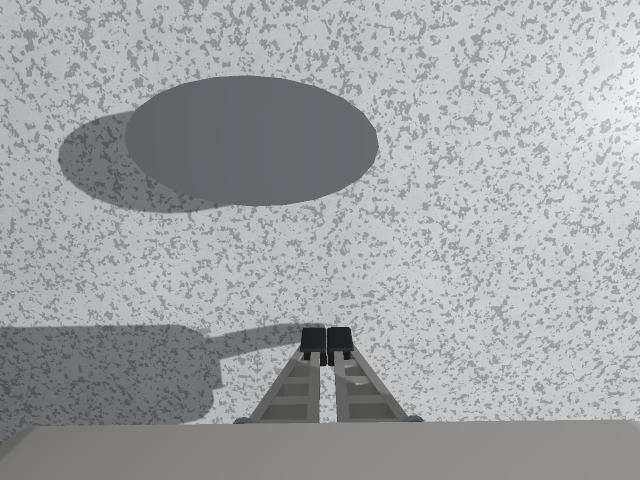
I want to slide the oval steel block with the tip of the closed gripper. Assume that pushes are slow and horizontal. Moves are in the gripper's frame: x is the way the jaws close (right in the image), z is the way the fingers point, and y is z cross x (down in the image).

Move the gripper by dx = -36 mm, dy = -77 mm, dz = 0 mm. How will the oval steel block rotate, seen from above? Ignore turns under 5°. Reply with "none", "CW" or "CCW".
CW

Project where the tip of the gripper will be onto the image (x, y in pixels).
(219, 138)

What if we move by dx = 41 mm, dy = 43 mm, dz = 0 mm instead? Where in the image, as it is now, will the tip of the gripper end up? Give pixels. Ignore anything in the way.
(422, 421)
